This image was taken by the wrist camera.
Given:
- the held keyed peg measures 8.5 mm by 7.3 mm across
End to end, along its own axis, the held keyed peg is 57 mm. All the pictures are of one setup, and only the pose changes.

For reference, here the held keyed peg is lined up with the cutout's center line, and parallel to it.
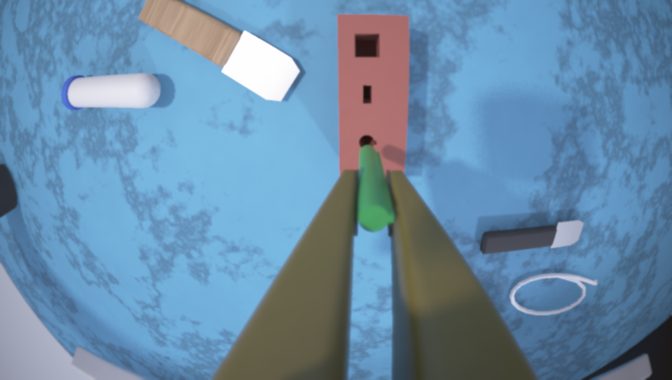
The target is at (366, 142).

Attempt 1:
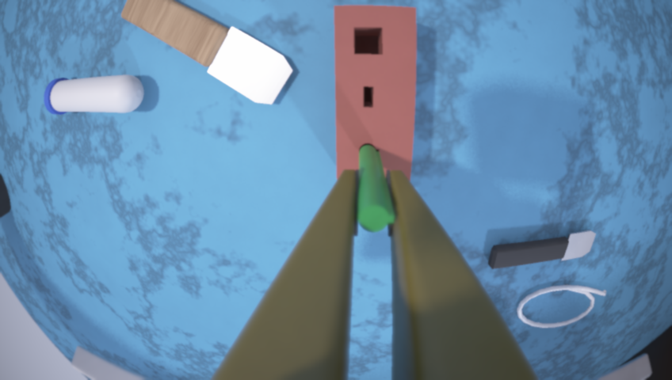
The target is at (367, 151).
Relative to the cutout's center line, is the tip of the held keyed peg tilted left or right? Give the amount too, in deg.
0.0°
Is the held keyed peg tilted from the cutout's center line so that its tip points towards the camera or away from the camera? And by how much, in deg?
0.0°
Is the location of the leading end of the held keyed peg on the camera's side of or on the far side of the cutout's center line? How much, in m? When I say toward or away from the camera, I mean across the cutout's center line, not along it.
0.000 m
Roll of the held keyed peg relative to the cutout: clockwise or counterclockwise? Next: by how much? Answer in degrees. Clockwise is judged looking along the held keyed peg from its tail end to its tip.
0.0°
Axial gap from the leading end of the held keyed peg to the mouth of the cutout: 0.003 m

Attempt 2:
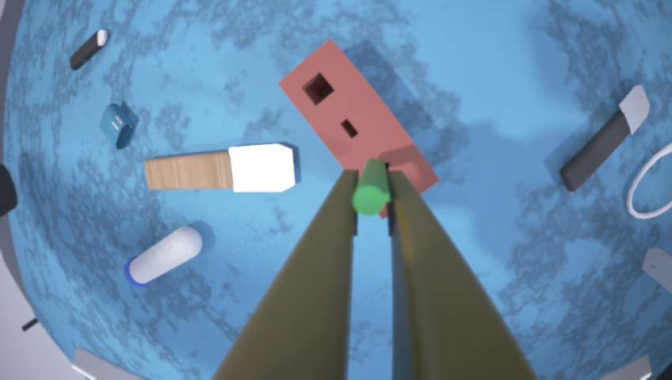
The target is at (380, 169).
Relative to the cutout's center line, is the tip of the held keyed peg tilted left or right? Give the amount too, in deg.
Left, 2.8°
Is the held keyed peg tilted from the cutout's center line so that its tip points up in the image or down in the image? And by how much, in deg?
Down, 1.8°
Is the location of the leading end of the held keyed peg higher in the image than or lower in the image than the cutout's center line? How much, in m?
Higher, 0.003 m
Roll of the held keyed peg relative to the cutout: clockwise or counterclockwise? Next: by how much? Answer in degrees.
Clockwise, 23.8°
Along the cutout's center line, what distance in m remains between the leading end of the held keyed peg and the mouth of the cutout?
Hard to tell when looking along the axis: about 0.003 to 0.017 m. A look from the side would help.

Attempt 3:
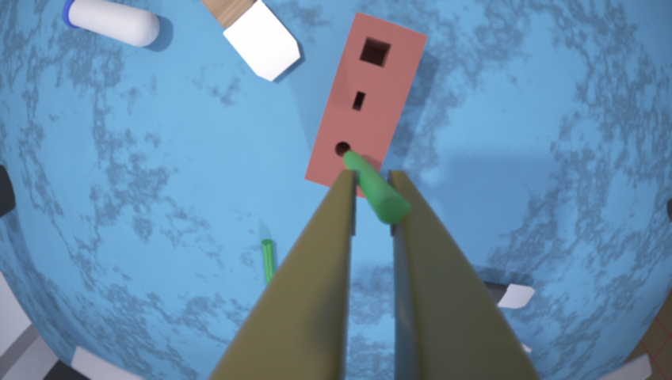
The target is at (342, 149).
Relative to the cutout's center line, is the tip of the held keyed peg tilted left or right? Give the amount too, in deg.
Left, 11.4°
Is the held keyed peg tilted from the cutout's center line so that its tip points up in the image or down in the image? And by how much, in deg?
Down, 3.1°
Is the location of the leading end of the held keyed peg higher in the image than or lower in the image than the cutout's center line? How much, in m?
Lower, 0.001 m
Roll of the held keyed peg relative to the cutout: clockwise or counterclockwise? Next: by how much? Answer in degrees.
Counterclockwise, 18.0°
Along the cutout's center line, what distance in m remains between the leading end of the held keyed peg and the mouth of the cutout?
Hard to tell when looking along the axis: about 0.006 to 0.020 m. A look from the side would help.

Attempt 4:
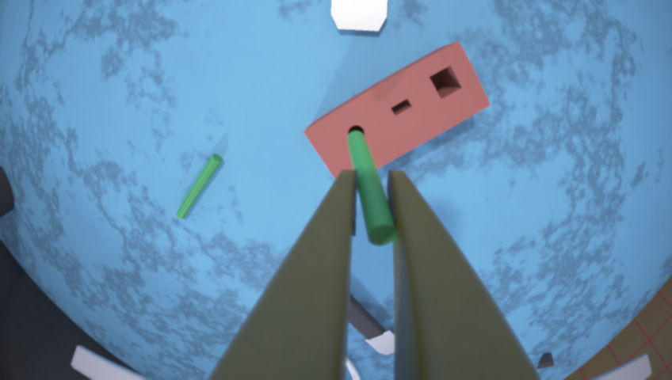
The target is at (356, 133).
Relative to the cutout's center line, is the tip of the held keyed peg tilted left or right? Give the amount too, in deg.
Left, 7.7°
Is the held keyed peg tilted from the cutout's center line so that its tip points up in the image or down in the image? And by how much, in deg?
Up, 11.5°
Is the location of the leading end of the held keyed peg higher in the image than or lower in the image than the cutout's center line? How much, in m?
0.000 m
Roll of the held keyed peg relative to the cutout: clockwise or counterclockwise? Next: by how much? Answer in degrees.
Counterclockwise, 30.6°
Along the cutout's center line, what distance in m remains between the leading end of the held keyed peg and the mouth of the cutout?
Hard to tell when looking along the axis: about 0.005 to 0.019 m. A look from the side would help.

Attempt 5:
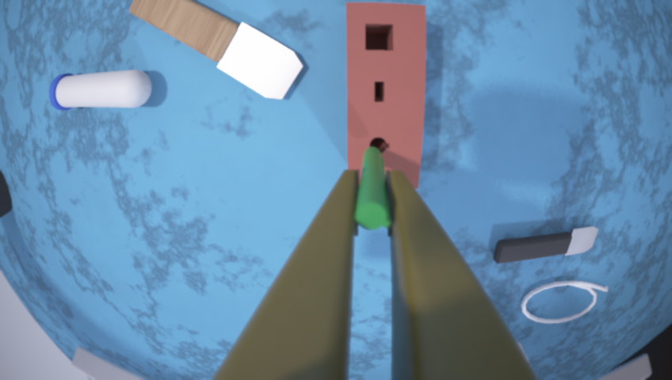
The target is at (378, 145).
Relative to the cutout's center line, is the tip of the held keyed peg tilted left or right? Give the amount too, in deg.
Right, 2.6°
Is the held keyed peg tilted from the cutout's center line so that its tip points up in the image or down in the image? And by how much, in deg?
Down, 1.3°
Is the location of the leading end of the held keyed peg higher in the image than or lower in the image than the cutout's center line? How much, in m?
Lower, 0.003 m
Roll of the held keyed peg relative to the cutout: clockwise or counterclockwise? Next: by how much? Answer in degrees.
Clockwise, 27.8°
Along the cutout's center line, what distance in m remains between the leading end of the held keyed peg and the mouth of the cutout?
Hard to tell when looking along the axis: about 0.000 to 0.013 m. A look from the side would help.

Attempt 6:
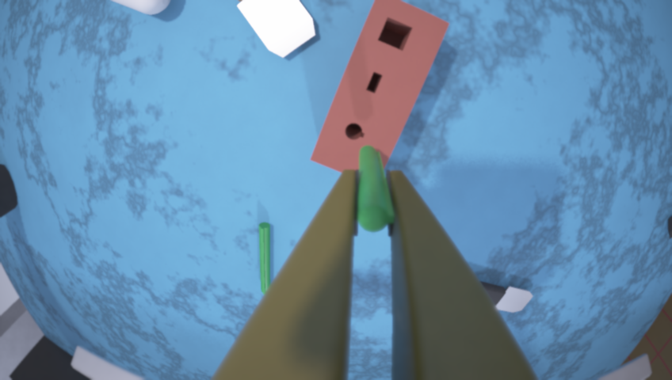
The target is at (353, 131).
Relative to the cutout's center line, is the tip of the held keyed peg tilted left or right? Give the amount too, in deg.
Left, 1.2°
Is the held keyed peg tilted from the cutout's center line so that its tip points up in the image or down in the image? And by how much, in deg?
Up, 0.6°
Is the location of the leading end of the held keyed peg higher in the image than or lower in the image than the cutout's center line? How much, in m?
Lower, 0.008 m
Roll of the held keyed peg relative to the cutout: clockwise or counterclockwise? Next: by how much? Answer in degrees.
Counterclockwise, 22.2°
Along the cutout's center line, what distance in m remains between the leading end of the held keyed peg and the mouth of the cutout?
Hard to tell when looking along the axis: about 0.002 to 0.016 m. A look from the side would help.
